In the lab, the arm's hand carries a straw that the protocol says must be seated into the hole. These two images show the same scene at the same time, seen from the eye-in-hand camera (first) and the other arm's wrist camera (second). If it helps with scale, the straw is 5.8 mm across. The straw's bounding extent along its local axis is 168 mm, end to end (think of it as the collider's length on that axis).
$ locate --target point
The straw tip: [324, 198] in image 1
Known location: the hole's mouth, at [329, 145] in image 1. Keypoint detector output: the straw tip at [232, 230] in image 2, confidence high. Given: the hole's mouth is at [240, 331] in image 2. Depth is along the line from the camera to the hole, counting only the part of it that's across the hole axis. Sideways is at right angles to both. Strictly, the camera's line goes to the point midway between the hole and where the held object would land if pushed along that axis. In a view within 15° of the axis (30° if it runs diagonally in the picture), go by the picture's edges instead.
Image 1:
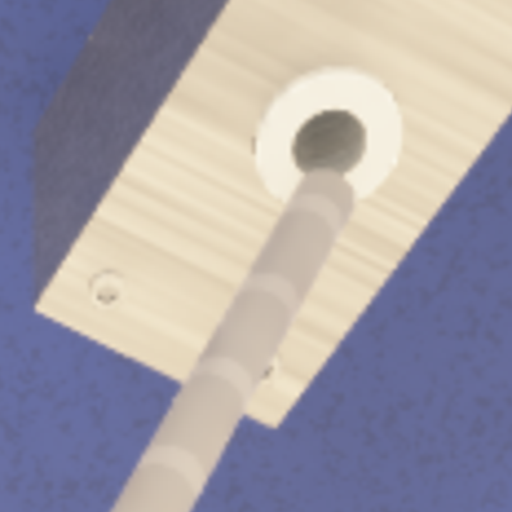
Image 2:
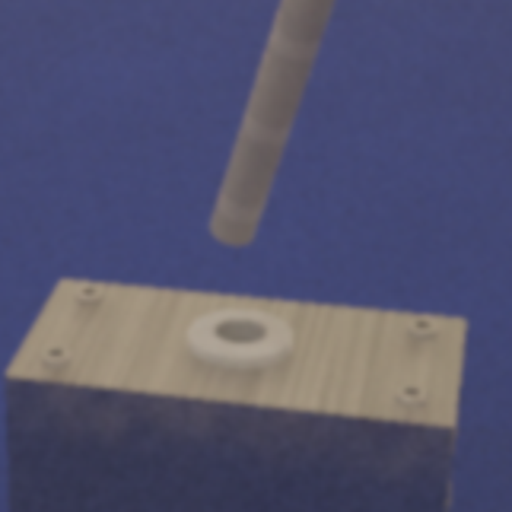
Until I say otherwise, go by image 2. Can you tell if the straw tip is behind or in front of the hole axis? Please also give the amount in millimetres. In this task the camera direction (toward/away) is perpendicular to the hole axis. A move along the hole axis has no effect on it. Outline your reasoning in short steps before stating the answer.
Image 2: tip at [232, 230], hole at [240, 331]
Image 1: tip at [324, 198], hole at [329, 145]
Let g be the gap along the axis, d the offset away from image 2's camera, and s the offset to the right in image 2
s ≈ -1.5 mm
In image 2 it looks 12.9 mm out along the axis: 0.89 g + 0.45 d = 12.9
In image 1 it looks -1.2 mm across the axis (right is positive): 0.8 d - 0.6 s = -1.2
Solving: g = 15.8 mm, d = -2.6 mm
So: In front, 2.6 mm
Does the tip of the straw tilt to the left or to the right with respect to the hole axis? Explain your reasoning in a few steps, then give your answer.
Tip at [232, 230]
30 mm back along its center line: [293, 45]
If it were straight, that would be at [238, 5]
The difference has a component of 55.4 px to the right
At about 8.46 px/mm, that's 55.4 / 8.46 = 6.5 mm
Its tail end leans asin(6.5 / 30) = 13° that way, so its tip points to the left
So: Left
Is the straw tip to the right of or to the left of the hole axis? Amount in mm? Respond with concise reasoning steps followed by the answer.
Tip at [232, 230], hole at [240, 331]
Gap along the axis ≈ 15.9 mm
Pushed straight in, it lands at [228, 339]
Its miss has a component of 11.6 px to the left
Scale that way ≈ 7.58 px/mm
Offset = 11.6 / 7.58 = 1.5 mm
So: Left, 1.5 mm
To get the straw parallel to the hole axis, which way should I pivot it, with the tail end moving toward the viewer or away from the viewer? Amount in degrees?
Away, 18°
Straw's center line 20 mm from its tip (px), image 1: [257, 320]
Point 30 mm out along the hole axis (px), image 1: [356, 296]
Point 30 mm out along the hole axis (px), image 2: [247, 120]
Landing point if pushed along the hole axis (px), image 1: [311, 122]
